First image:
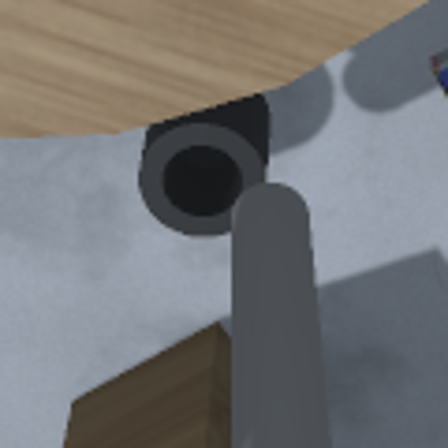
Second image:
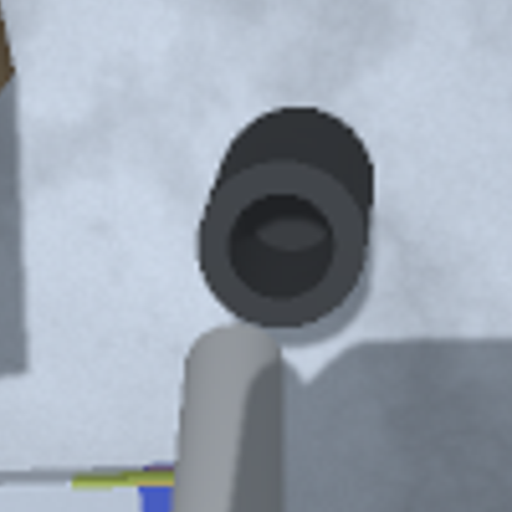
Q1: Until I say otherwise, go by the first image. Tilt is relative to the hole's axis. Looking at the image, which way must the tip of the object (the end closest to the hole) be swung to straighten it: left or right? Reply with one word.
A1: right

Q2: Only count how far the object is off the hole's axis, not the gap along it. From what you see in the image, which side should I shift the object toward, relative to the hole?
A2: The left

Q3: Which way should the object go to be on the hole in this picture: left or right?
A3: left

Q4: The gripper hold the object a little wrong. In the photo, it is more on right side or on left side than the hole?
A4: Right side

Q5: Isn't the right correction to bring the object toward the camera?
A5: No

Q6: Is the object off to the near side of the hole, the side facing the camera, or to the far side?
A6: near

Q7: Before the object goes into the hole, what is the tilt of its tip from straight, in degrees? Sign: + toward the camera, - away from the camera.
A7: -6°

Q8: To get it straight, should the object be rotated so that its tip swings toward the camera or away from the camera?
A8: Toward the camera

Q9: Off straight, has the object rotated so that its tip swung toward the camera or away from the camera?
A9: Away from the camera
